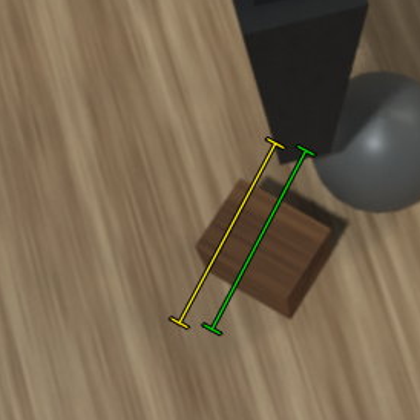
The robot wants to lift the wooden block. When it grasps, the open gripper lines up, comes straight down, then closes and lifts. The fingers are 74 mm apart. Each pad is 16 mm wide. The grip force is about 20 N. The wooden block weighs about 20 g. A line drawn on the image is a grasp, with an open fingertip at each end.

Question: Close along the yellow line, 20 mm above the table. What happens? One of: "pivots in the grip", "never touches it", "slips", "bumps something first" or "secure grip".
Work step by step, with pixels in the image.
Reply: Open fingertips: (179, 322) and (275, 143)
Way in: clear.
The fingers overlap it by 11 mm from their tips.
Width at the pads: 29 mm
Once gripped, the pads press on it head-on.
Weight: about 20 g
Center of mass: (266, 251), 14 mm horizontally from the middle of where it's gripped
The pads can hold that.
Answer: secure grip
